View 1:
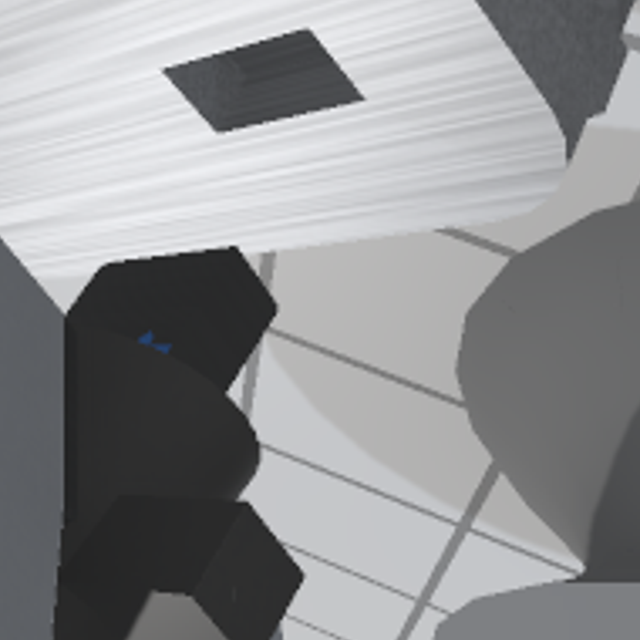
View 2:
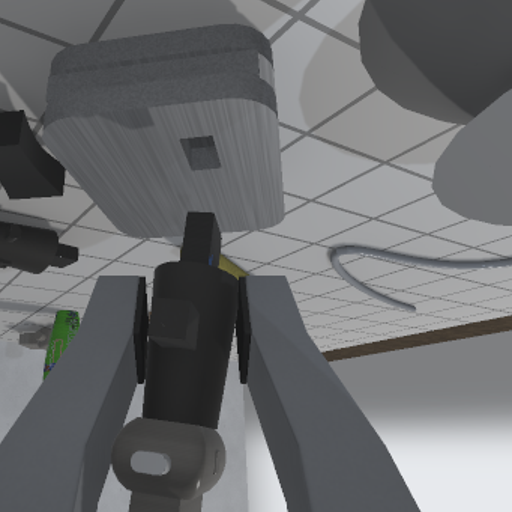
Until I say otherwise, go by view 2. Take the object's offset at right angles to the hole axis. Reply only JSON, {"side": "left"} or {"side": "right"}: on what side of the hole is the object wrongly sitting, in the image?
{"side": "right"}
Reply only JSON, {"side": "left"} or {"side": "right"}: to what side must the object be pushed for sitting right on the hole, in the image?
{"side": "left"}
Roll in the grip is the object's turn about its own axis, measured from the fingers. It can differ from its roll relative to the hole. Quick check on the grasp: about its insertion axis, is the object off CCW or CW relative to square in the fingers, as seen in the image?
CCW
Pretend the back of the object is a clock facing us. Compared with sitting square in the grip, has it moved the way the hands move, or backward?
It has moved backward, 10°.
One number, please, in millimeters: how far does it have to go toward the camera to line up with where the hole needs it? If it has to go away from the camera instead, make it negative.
-3 mm
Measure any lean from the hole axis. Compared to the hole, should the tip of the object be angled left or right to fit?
Left.
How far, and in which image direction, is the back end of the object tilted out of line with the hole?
8° to the left
